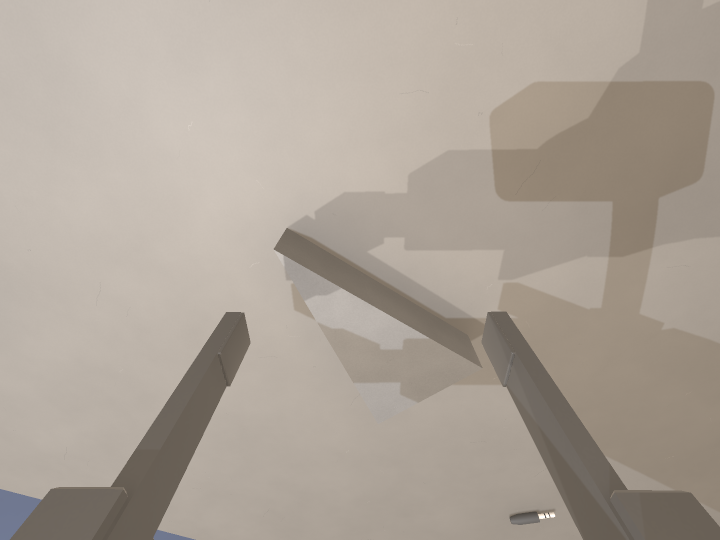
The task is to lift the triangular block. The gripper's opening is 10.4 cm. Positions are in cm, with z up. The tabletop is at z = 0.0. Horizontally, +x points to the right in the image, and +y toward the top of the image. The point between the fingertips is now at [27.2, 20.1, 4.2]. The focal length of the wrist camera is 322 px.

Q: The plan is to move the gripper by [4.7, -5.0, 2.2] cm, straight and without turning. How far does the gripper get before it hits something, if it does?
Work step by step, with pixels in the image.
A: Path of the gripper's tip: [365, 327] to [469, 449]
Height above the table: 4.2 cm to 6.5 cm
Nothing is in the way.
Answer: All the way

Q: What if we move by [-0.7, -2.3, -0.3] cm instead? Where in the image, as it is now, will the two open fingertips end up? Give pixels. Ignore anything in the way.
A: [242, 360] and [457, 360]

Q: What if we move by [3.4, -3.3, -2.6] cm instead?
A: [332, 347] and [519, 347]
